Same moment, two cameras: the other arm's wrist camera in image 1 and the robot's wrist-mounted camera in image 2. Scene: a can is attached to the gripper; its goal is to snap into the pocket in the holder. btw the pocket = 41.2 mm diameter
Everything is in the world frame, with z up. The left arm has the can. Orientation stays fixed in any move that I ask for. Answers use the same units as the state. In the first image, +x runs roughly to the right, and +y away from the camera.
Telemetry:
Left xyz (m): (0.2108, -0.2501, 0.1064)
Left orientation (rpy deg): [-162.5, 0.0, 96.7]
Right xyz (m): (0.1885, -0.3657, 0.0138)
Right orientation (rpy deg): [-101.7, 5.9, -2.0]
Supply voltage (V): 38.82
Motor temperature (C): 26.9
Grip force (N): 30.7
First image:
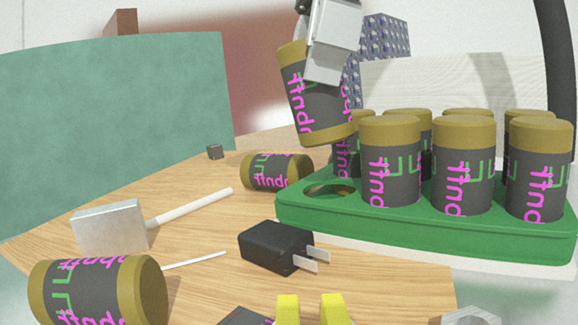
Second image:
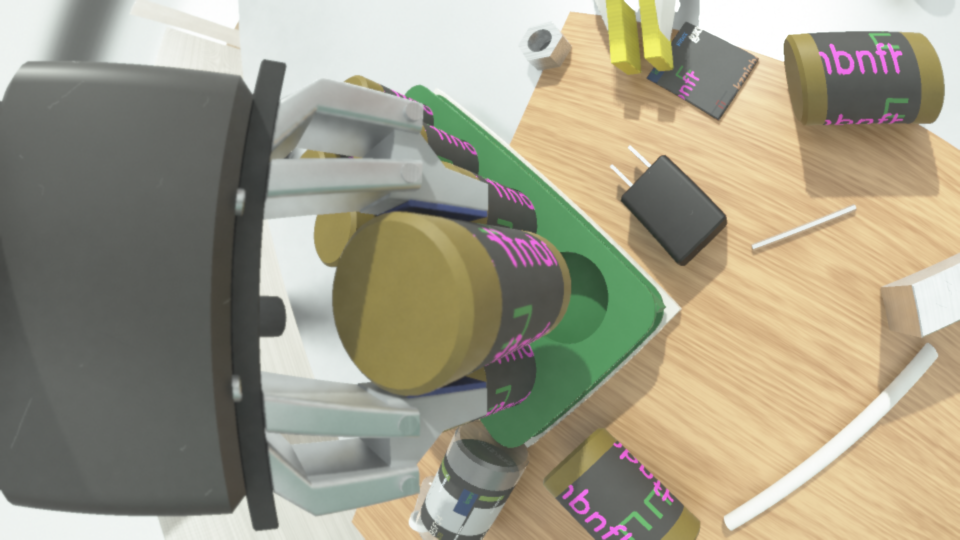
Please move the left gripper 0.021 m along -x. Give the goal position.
(0.1898, -0.2501, 0.1064)
